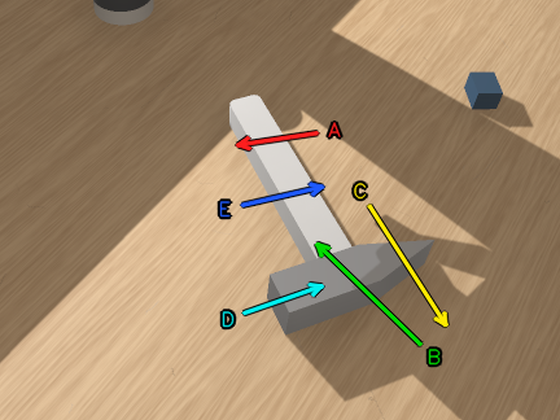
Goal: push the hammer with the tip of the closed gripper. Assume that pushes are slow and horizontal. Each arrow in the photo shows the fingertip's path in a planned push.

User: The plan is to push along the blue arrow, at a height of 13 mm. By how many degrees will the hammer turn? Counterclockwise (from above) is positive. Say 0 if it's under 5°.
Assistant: -28
